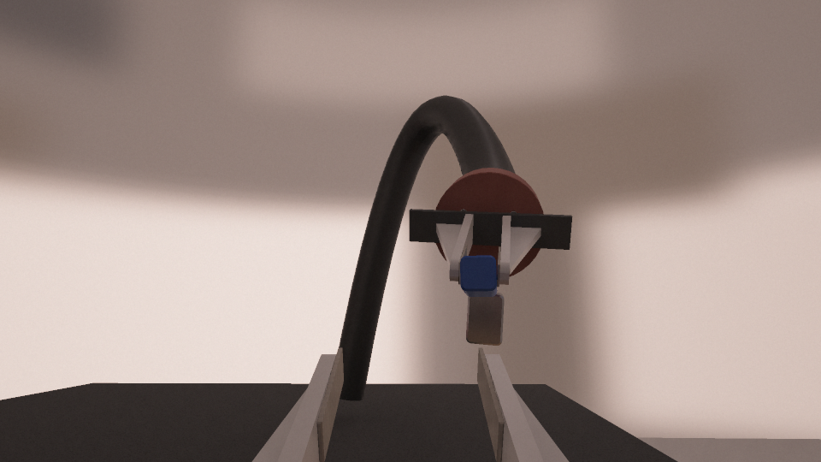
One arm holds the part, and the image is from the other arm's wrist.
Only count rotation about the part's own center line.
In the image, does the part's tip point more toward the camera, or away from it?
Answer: Toward

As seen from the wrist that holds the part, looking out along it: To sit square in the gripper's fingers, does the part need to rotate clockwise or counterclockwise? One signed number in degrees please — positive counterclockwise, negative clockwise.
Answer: 4.6
